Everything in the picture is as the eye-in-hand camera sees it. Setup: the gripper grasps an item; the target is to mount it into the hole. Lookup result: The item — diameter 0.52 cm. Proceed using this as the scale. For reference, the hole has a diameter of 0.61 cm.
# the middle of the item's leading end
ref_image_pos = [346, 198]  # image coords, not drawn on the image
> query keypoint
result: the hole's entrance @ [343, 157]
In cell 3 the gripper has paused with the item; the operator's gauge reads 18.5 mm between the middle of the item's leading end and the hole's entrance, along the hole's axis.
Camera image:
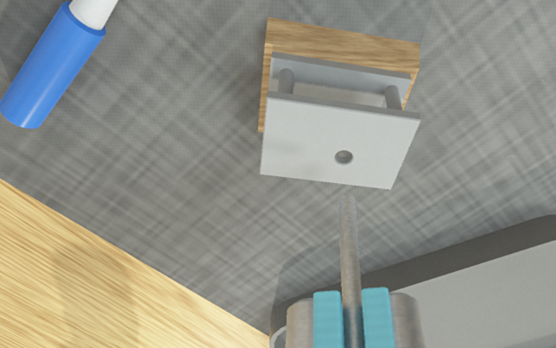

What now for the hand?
It's lined up and straight, so guide it straight in.

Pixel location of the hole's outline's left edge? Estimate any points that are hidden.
[334, 158]

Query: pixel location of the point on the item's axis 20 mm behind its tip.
[349, 252]

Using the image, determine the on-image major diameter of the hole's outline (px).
18

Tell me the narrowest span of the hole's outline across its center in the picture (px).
13

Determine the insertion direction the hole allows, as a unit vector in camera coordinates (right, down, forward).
[-0.02, -0.77, 0.63]

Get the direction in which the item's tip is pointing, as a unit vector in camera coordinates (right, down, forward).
[-0.02, -0.77, 0.63]

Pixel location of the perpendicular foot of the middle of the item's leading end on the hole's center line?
[346, 198]

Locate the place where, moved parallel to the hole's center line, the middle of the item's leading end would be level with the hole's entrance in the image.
[343, 157]

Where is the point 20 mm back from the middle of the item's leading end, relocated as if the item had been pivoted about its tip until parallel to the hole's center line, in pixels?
[349, 252]
